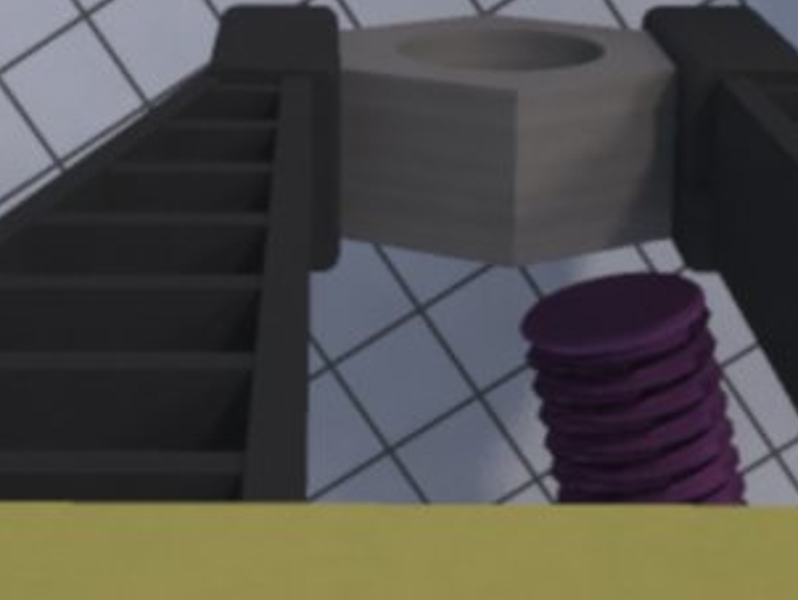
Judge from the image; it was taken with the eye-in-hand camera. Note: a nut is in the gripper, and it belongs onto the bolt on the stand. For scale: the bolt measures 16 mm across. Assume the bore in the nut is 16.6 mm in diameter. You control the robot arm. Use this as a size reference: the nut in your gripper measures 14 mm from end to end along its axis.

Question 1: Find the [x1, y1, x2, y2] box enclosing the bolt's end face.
[524, 271, 698, 338]

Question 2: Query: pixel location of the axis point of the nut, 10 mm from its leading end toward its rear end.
(499, 92)

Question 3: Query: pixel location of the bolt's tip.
(610, 303)

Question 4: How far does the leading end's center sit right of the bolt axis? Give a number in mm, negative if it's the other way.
-7.5

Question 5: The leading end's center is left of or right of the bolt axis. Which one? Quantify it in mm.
Left, 7.5 mm

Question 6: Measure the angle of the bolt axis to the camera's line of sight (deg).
70°

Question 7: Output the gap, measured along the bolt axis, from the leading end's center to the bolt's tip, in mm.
10.2 mm

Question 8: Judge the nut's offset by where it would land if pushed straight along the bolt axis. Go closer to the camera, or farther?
Farther.

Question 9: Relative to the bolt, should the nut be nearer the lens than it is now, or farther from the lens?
Farther

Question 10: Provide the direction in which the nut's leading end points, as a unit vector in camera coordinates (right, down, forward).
[0.00, 0.98, 0.19]

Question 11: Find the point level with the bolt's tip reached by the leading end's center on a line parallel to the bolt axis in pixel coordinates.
(523, 330)

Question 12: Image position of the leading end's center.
(497, 213)

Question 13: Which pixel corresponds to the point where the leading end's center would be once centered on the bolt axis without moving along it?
(586, 187)
